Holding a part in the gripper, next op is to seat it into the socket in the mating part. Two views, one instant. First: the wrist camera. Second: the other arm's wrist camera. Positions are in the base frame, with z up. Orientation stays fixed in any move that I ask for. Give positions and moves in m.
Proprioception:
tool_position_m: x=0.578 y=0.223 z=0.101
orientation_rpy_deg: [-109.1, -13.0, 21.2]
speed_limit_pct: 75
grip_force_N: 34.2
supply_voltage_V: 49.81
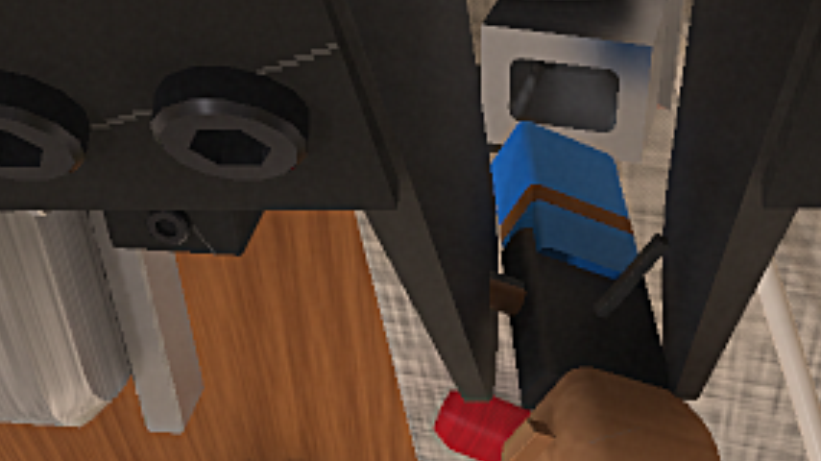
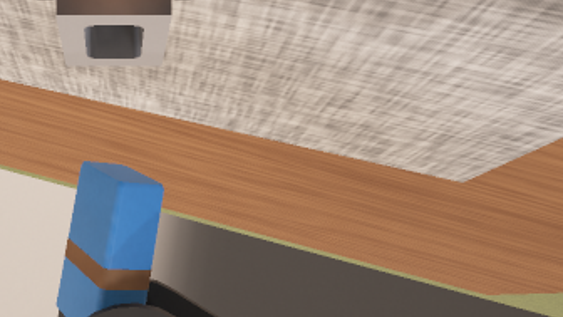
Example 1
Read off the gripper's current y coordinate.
0.223
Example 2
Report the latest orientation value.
[-109.1, -13.0, 21.2]
